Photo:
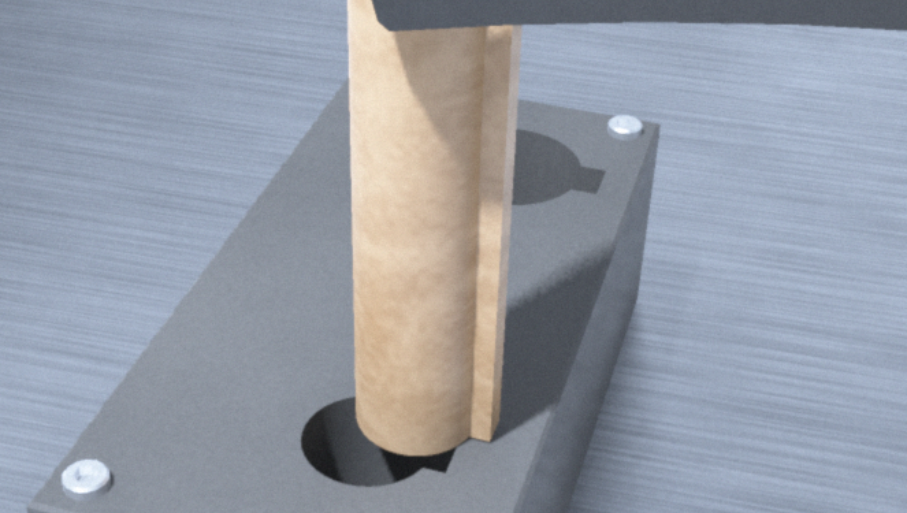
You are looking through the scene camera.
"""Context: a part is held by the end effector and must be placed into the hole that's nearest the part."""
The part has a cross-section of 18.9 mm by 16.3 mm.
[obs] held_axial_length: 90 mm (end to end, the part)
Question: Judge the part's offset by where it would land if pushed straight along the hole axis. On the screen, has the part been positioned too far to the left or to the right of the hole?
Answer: It has been positioned too far to the right.
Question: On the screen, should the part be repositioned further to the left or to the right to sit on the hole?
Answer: It should be repositioned further to the left.
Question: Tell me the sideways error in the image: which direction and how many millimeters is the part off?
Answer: Right, 6.4 mm
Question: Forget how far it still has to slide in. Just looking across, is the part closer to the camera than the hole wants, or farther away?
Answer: farther away
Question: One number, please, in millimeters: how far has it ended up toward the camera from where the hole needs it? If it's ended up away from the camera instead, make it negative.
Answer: -5.1 mm
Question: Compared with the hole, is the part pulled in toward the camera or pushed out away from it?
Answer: Pushed out
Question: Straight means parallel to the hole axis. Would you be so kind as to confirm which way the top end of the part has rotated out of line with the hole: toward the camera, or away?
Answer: Toward
